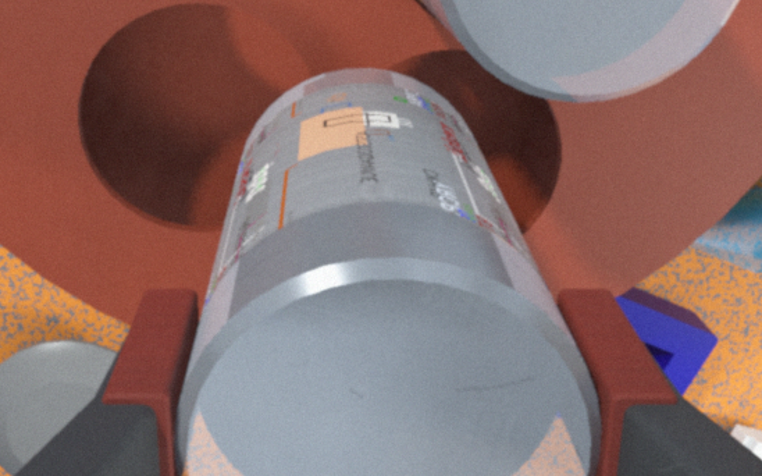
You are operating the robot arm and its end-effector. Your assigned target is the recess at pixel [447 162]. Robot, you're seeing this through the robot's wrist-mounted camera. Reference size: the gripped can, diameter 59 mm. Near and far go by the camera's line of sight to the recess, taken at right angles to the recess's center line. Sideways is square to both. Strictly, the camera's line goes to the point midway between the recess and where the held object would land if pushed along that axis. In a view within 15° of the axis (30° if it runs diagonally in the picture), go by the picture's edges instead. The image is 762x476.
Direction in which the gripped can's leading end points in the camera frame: [0.00, -0.29, 0.96]
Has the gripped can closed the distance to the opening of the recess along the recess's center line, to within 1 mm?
No
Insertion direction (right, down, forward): [-0.06, -0.29, 0.95]
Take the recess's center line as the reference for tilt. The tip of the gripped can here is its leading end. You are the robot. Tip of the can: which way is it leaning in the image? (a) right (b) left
a
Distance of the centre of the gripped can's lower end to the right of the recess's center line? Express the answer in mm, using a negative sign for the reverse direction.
-22
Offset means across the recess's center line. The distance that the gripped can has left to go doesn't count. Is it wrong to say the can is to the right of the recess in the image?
Yes
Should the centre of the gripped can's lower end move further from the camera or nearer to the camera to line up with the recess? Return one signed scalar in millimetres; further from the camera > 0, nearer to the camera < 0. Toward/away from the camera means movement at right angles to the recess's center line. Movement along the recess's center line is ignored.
10
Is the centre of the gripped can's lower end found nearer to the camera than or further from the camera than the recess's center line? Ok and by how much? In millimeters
Nearer, 10 mm
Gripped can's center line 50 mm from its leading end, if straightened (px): (386, 284)
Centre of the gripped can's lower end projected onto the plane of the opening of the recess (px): (354, 160)
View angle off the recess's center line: 24.3°
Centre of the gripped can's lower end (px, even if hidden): (359, 182)
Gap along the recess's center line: 15 mm
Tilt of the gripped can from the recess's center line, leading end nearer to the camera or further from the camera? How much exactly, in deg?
Further, 1.4°
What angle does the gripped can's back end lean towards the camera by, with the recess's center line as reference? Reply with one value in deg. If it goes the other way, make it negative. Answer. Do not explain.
1.4
